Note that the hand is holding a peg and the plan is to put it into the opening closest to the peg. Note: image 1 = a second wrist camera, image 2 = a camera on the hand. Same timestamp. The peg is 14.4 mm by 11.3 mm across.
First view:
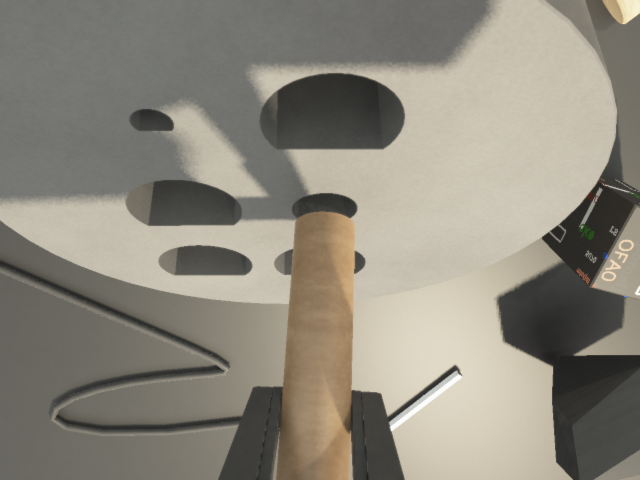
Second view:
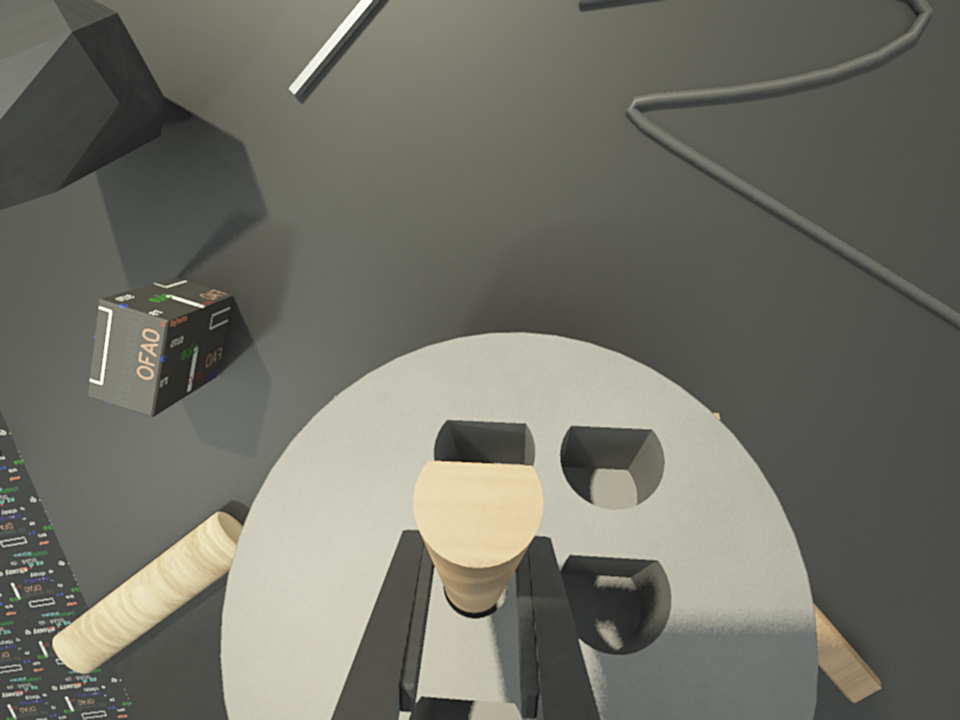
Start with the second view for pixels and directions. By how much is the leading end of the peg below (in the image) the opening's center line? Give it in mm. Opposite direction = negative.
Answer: 0
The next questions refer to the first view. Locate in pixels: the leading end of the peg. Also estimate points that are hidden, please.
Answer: (325, 226)
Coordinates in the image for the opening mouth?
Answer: (324, 209)
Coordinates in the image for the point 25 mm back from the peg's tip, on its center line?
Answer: (320, 327)
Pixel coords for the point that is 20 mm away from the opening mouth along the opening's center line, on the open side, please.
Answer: (326, 287)
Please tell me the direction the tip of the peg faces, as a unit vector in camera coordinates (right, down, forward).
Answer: [0.05, -0.90, 0.43]
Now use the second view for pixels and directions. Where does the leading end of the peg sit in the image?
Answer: (474, 579)
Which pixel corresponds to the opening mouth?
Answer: (475, 583)
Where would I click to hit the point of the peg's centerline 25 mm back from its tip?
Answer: (475, 567)
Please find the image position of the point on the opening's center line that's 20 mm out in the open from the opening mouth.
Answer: (469, 575)
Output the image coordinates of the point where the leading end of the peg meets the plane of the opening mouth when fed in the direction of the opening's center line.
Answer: (475, 581)
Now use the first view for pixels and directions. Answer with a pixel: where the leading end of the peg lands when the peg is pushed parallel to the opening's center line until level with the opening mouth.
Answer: (324, 210)
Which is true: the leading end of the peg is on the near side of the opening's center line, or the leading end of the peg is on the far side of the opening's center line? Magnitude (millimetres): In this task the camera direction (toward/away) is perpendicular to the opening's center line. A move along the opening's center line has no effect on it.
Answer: 0 mm
